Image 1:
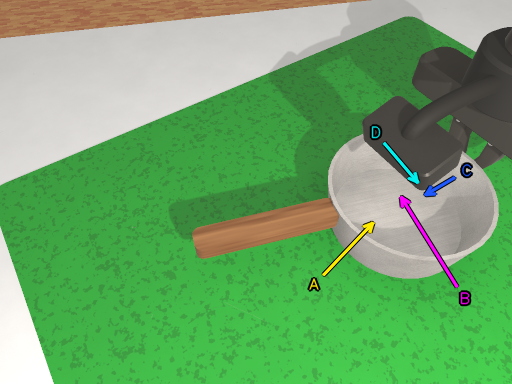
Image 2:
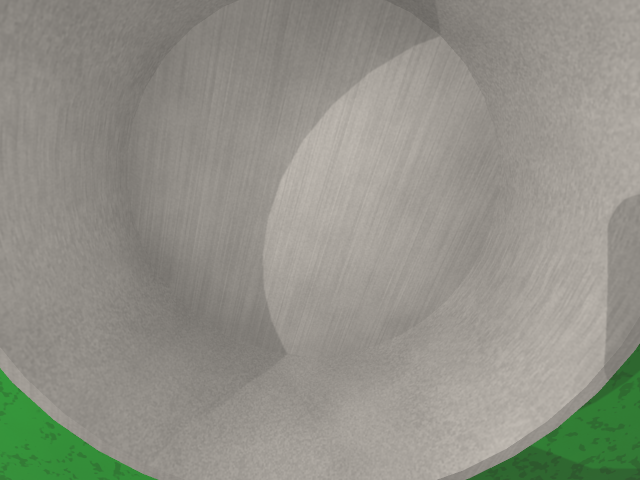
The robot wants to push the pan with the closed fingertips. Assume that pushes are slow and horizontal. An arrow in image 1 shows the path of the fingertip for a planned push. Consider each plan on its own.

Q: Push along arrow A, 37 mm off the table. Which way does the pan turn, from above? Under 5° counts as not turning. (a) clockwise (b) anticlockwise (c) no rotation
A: c

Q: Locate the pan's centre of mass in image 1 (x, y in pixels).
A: (392, 209)

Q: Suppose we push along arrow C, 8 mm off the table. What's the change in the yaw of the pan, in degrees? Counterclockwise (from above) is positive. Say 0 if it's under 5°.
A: 0

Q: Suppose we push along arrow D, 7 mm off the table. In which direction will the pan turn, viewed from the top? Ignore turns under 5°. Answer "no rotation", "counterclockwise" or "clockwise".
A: clockwise
